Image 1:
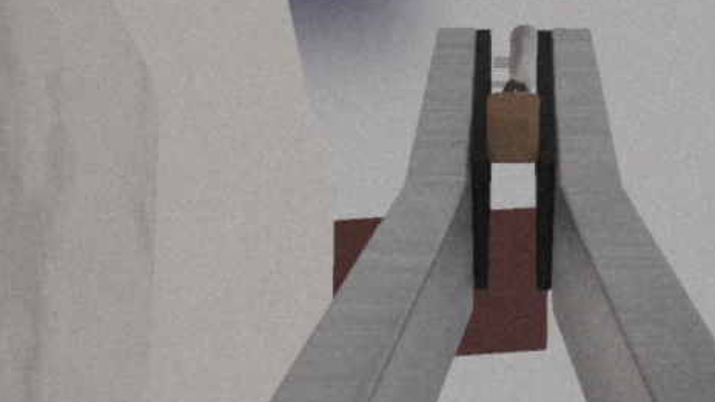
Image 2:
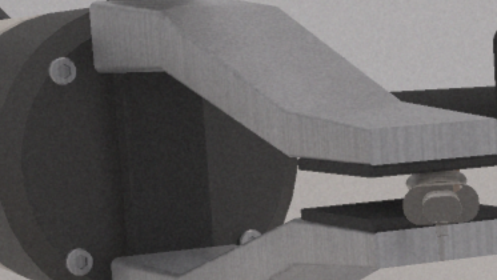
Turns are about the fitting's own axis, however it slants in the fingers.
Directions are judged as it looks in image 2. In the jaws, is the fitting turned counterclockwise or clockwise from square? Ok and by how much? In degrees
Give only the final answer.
0°
